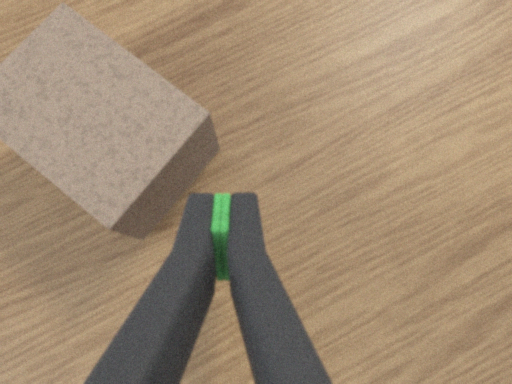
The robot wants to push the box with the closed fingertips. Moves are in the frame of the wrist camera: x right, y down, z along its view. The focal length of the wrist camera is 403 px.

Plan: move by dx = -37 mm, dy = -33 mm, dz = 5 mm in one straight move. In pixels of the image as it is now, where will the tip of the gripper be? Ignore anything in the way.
(119, 122)

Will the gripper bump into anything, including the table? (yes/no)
yes

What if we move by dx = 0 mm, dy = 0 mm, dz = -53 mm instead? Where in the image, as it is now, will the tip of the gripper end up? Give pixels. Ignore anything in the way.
(204, 236)

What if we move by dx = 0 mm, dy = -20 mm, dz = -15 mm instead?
(220, 154)
